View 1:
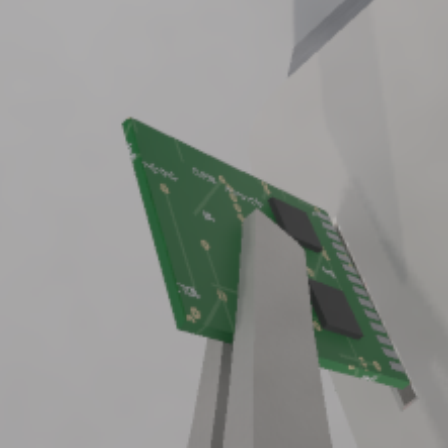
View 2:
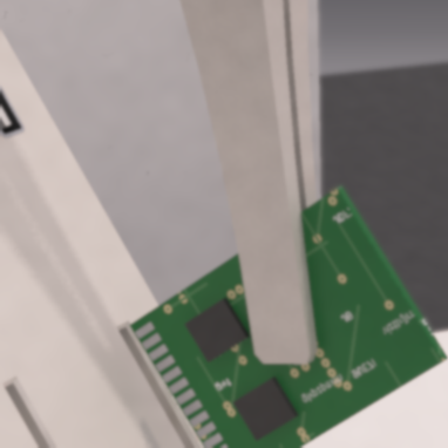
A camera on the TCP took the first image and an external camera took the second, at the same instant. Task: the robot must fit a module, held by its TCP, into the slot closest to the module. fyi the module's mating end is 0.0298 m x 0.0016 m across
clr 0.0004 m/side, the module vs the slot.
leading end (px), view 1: (361, 292)
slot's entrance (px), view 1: (364, 304)
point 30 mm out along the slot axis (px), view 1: (238, 256)
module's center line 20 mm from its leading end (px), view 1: (282, 261)
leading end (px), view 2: (181, 406)
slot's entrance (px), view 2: (172, 412)
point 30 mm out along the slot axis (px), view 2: (312, 330)
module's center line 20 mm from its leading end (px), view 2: (271, 349)
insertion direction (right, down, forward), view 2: [-0.77, 0.46, 0.45]
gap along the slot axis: 3.6 mm
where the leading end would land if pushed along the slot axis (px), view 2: (165, 415)
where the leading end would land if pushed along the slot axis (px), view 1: (374, 297)
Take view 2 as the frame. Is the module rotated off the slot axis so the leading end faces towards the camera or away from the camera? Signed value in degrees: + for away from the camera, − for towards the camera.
1
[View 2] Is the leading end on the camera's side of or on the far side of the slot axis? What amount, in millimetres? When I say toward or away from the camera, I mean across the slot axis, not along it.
2.1 mm to the camera's side
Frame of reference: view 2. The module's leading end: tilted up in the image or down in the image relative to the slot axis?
down
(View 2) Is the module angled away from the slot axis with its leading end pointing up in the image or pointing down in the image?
down
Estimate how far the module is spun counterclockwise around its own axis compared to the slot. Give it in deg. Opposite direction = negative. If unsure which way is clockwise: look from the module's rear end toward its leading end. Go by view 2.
1
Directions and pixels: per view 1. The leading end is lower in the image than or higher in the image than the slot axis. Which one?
higher
